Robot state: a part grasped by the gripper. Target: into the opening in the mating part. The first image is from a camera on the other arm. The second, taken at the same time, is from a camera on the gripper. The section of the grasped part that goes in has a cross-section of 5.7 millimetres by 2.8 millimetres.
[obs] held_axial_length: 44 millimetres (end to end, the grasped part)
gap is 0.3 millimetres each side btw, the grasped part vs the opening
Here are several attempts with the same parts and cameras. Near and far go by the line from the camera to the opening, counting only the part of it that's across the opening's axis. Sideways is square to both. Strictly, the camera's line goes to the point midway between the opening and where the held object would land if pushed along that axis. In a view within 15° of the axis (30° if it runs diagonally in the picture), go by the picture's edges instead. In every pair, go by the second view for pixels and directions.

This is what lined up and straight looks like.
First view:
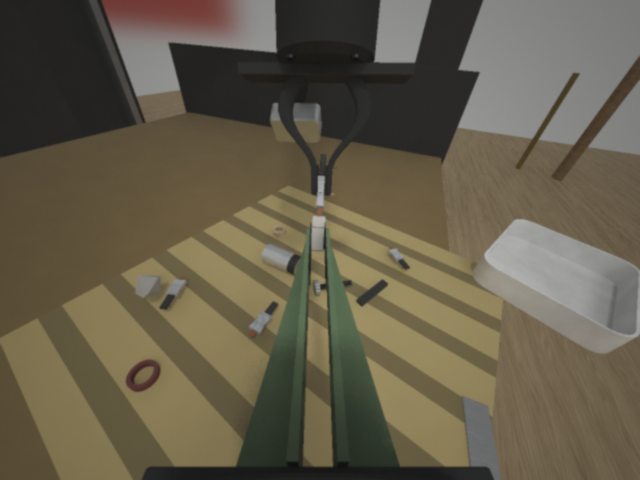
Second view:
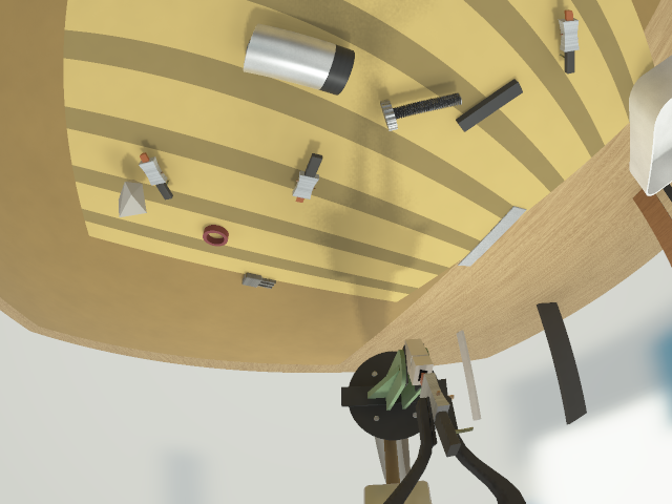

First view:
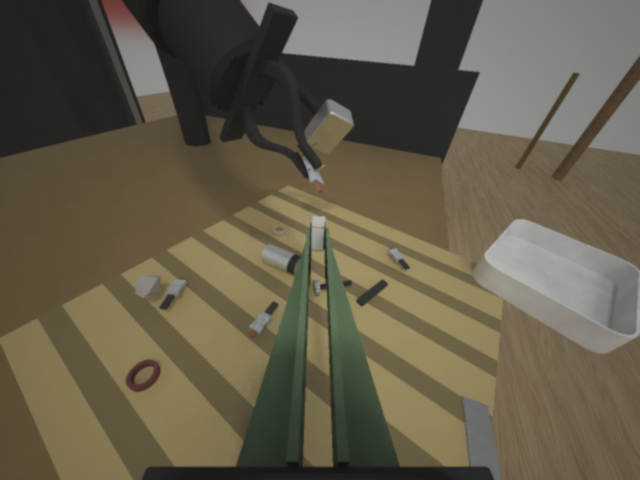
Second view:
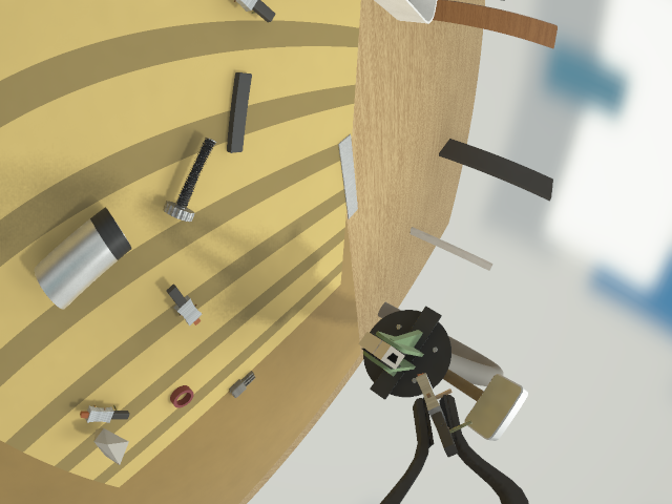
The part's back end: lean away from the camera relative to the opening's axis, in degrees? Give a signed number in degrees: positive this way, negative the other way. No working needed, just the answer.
-12
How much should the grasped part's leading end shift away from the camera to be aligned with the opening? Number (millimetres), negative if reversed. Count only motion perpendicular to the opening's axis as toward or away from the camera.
-5.5
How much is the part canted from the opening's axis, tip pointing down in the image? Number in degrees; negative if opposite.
-22
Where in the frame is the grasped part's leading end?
(421, 376)
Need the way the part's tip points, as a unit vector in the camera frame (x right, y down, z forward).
[0.00, -0.23, 0.97]

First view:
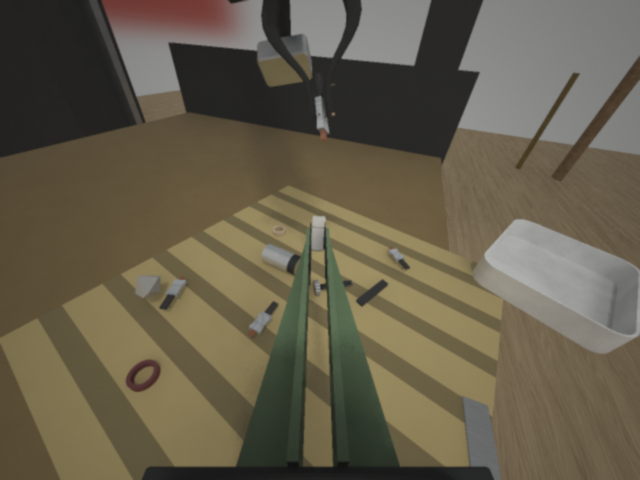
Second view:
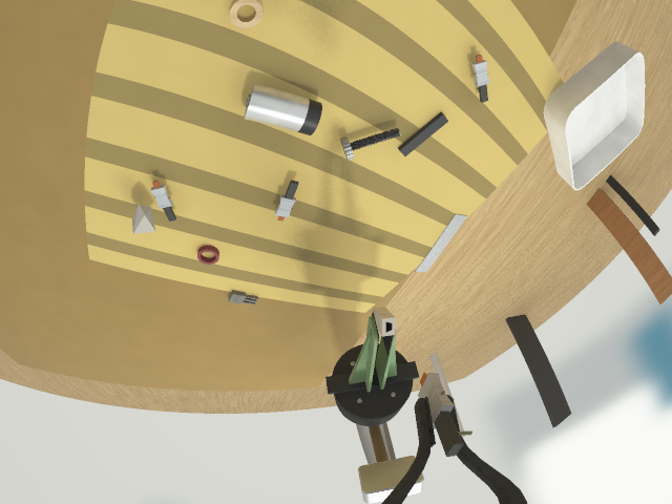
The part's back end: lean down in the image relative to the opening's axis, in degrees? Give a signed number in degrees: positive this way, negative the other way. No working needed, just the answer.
8
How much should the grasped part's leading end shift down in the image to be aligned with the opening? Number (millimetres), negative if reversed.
-4.1
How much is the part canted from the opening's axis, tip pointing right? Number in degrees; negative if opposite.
8
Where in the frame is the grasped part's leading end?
(424, 376)
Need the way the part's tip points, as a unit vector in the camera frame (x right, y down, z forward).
[0.00, -0.23, 0.97]

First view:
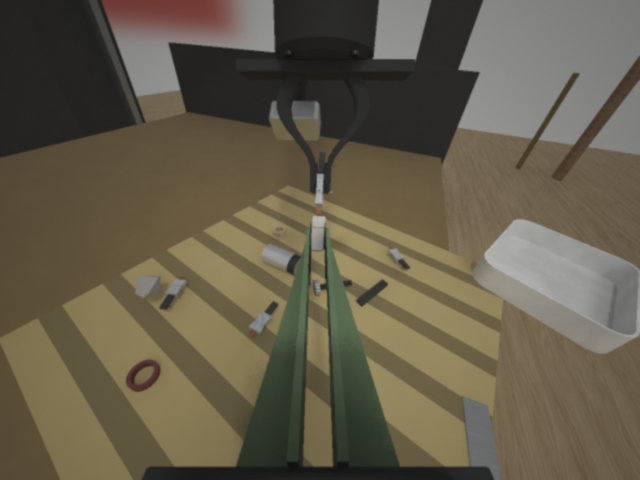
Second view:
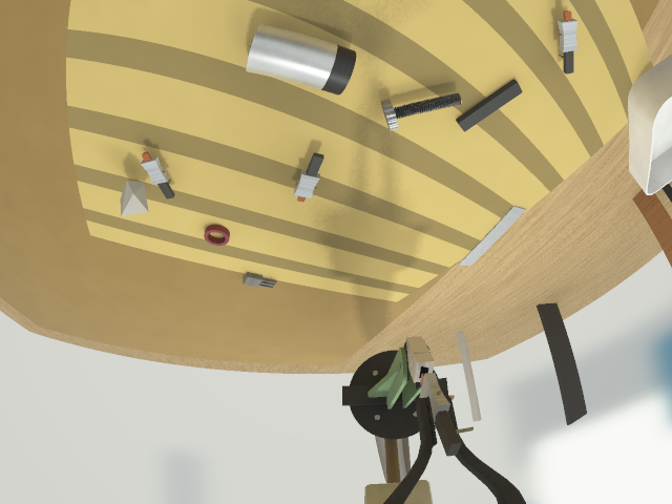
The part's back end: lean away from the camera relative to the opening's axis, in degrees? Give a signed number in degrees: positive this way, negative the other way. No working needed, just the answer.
-1
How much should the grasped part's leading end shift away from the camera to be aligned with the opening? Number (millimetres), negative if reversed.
-0.7
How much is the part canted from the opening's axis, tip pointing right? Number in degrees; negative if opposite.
0
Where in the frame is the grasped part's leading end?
(423, 376)
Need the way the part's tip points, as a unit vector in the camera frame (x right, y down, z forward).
[0.00, -0.21, 0.98]

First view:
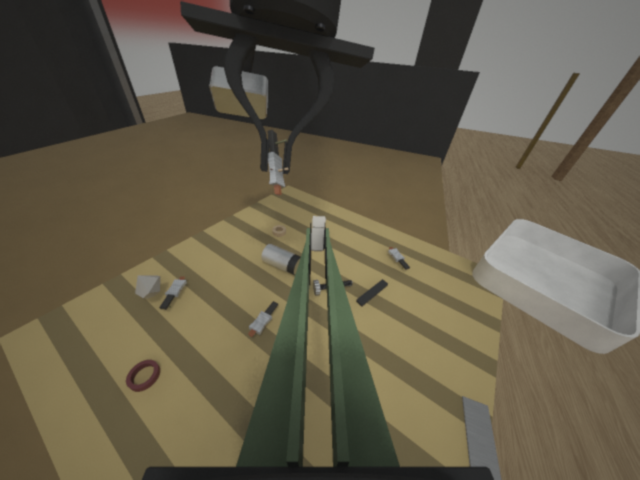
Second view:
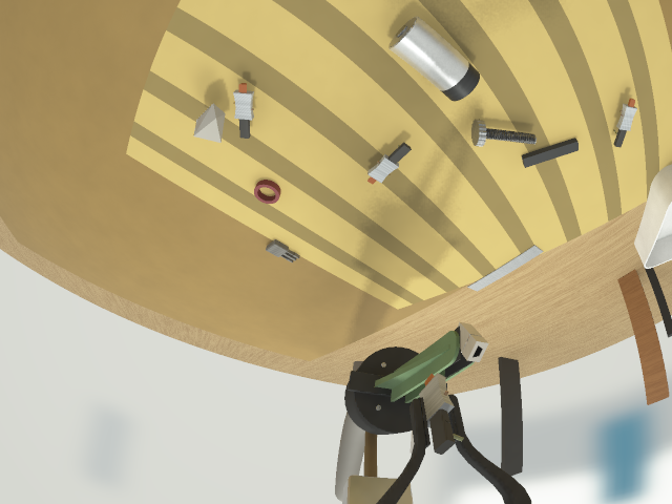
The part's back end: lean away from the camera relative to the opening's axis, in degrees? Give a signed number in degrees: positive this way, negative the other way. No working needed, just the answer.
-8
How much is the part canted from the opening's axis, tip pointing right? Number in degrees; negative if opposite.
6
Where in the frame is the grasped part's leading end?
(430, 378)
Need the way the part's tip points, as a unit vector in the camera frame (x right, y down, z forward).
[0.16, -0.15, 0.98]
